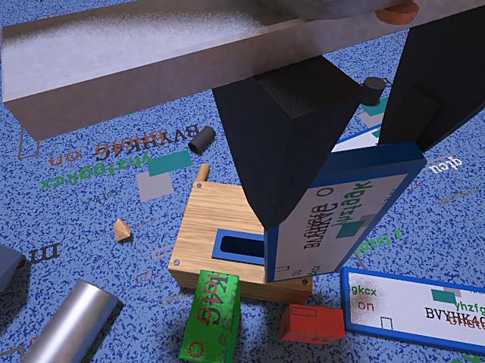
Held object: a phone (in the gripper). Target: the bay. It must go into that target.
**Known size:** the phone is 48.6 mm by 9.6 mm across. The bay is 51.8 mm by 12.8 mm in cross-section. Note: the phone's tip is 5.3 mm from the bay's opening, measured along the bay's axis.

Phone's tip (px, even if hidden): (300, 270)
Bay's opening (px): (255, 248)
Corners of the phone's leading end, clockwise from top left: (266, 270), (332, 260), (335, 270), (268, 281)
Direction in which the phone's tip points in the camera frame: [0.07, 0.53, 0.84]
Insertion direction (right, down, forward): [0.00, 0.57, 0.82]
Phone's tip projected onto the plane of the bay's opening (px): (299, 273)
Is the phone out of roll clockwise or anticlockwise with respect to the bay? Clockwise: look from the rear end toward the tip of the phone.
Anticlockwise
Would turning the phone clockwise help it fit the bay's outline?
Yes.
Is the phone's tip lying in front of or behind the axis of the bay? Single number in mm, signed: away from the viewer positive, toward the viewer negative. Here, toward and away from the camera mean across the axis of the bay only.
-7.3
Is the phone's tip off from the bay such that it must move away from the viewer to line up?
Yes
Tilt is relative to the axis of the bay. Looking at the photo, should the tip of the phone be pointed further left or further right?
It should be pointed further left.
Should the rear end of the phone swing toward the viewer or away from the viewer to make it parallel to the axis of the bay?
Away
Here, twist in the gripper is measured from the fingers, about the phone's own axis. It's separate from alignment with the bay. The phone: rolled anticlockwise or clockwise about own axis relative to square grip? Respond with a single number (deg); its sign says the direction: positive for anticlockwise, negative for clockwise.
-20
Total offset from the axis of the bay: 35.0 mm
